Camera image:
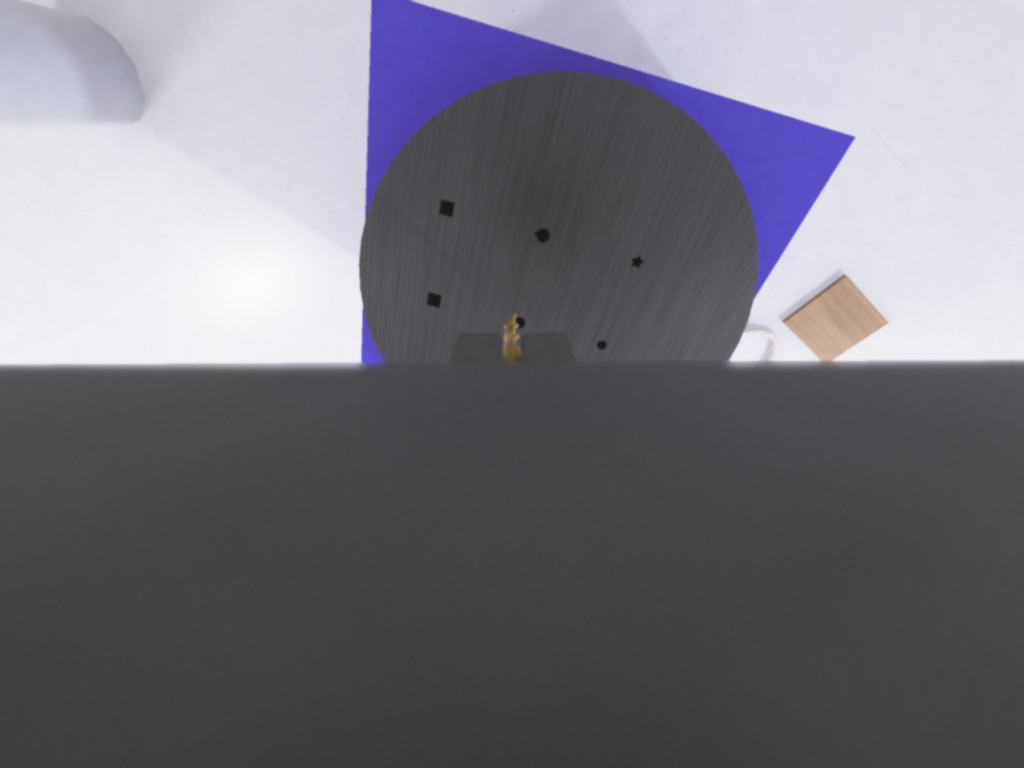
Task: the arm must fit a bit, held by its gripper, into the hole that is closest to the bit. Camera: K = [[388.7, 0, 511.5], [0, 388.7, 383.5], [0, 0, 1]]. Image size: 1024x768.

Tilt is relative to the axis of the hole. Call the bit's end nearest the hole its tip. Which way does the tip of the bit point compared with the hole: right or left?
Left
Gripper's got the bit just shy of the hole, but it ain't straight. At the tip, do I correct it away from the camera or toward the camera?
Toward
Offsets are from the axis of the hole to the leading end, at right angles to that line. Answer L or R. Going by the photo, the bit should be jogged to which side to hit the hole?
R
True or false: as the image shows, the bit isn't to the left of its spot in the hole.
False
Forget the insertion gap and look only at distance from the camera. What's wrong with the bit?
Too close to the camera.
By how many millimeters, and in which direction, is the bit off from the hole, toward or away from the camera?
4.4 mm toward the camera
